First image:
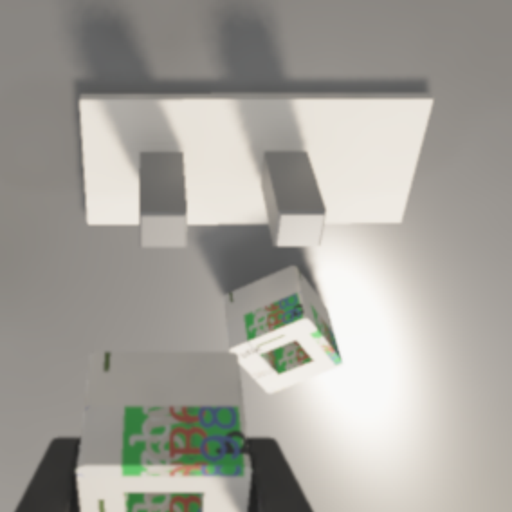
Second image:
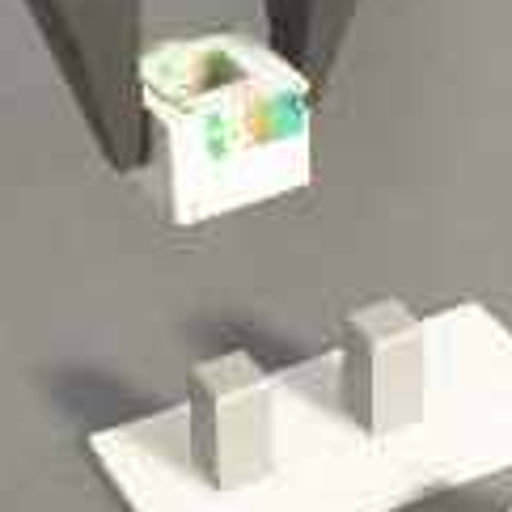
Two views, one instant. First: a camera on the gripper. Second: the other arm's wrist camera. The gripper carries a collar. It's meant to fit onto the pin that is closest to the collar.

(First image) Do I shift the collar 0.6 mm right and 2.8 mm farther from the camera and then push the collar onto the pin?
Yes. It's already straight, so go ahead.
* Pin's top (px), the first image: (163, 231)
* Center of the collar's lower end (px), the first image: (164, 397)
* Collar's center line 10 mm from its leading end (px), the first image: (164, 456)
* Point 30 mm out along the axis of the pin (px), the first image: (166, 350)
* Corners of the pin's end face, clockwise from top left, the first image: (141, 216), (184, 215), (183, 246), (141, 247)
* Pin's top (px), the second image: (229, 373)
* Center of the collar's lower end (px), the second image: (211, 170)
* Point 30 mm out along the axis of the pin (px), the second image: (224, 232)
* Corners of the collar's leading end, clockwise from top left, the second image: (113, 158), (241, 117), (312, 181), (178, 227)
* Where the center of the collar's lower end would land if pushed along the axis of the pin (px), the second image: (219, 365)
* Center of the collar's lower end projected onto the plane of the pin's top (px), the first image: (160, 222)
